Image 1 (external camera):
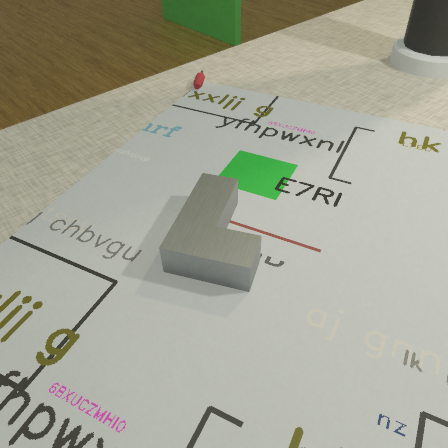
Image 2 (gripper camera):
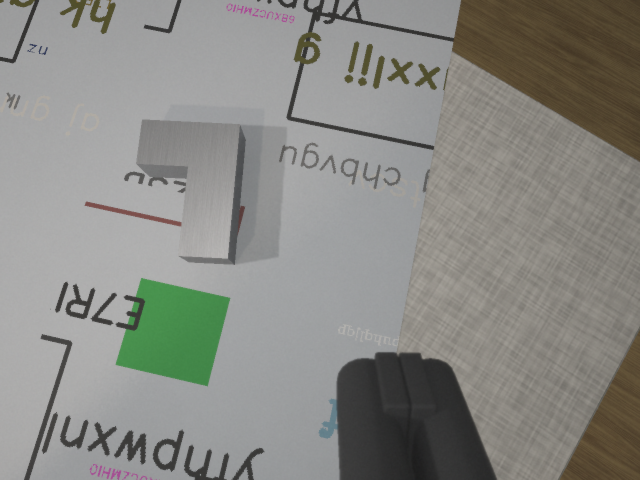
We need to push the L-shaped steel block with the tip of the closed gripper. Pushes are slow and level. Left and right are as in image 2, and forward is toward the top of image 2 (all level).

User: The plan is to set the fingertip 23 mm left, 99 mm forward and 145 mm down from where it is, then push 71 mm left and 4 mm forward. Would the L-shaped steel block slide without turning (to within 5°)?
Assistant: Yes.
